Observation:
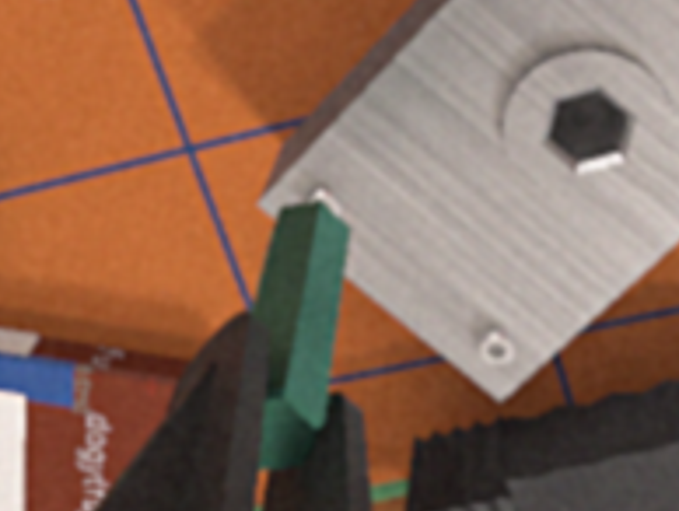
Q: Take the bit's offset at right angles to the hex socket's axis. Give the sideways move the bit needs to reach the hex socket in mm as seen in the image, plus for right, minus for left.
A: +27.7 mm
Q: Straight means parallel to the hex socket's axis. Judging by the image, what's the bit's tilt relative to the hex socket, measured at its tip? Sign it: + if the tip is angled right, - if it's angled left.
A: -3°
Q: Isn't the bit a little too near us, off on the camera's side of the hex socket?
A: No
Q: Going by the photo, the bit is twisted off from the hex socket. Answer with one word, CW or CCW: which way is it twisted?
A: CW
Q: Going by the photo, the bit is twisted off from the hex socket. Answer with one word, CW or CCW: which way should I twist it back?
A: CCW
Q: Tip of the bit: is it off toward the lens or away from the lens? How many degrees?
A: Toward the lens, 2°
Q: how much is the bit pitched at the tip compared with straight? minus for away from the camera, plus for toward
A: +2°
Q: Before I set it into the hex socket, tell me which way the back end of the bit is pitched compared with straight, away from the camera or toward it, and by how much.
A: Away from the camera by 2°
